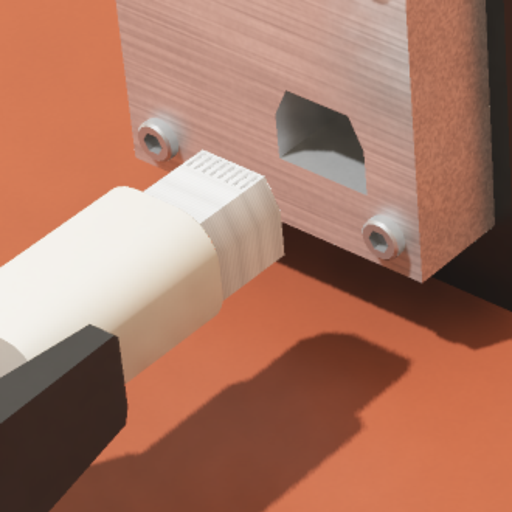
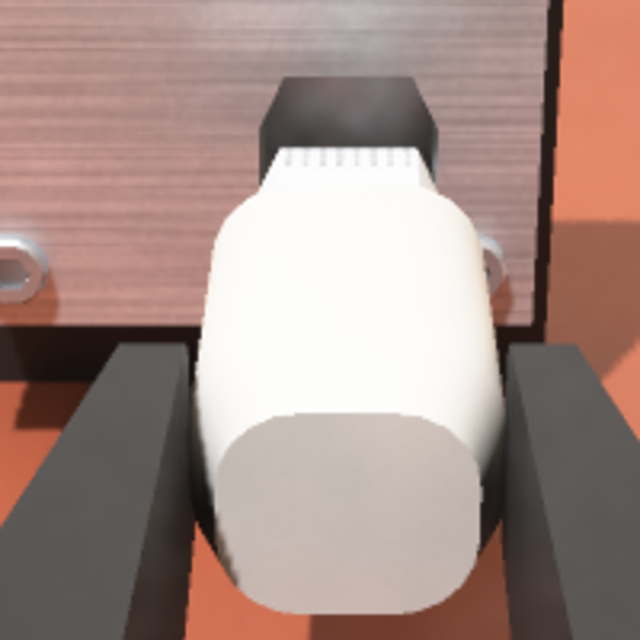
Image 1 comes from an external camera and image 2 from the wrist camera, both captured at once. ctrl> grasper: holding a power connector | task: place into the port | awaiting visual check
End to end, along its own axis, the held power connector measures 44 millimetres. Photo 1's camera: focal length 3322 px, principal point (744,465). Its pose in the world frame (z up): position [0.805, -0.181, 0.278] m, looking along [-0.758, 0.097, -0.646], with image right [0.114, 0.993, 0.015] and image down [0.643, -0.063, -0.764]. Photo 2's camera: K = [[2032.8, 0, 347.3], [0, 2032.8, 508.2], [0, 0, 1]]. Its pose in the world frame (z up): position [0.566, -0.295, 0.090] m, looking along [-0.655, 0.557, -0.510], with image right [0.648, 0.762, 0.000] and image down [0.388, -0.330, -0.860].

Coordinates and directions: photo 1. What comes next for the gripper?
It's lined up and straight, so slide it straight in.
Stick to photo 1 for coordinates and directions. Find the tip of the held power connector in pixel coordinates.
(238,198)
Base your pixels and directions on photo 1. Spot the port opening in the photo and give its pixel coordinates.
(319,140)
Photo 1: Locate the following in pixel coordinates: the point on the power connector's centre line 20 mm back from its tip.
(132,276)
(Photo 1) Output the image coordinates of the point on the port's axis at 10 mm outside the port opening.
(270,176)
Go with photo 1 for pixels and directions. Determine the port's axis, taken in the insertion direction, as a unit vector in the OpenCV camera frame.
[0.56, -0.53, 0.64]
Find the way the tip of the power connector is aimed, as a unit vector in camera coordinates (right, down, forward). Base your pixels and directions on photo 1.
[0.56, -0.53, 0.64]
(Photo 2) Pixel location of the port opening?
(348,144)
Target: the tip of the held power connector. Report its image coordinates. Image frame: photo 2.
(348,218)
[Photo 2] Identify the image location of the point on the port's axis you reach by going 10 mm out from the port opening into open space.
(348,189)
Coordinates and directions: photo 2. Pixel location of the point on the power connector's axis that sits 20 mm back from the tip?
(348,333)
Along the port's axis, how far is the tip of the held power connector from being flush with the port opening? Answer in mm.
16.2 mm
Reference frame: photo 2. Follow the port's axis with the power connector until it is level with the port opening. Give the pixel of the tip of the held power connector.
(348,142)
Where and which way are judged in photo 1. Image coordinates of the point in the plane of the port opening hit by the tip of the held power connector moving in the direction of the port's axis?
(319,139)
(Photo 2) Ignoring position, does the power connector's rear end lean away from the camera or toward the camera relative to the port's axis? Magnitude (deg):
0°
